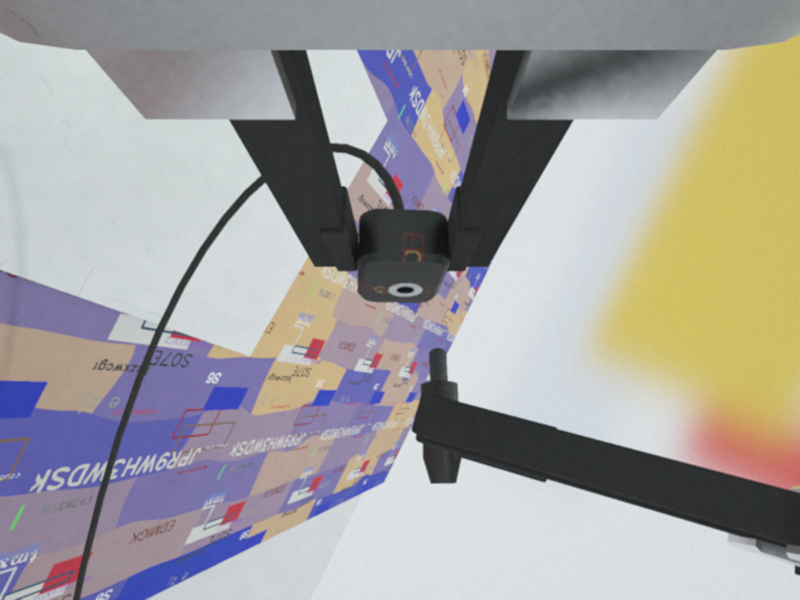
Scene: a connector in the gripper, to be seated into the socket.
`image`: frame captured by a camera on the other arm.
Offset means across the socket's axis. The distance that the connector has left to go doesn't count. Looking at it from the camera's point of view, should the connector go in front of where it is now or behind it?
front
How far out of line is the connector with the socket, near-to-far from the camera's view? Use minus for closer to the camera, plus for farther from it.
+2.5 mm
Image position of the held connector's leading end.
[437, 349]
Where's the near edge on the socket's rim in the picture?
[405, 286]
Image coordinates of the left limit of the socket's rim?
[396, 290]
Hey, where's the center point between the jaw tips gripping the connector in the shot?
[429, 422]
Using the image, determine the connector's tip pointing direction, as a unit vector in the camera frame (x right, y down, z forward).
[-0.02, -0.93, 0.38]
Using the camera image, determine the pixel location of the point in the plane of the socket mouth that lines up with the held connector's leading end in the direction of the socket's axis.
[435, 292]
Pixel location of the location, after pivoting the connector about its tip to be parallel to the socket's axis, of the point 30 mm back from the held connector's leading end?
[441, 449]
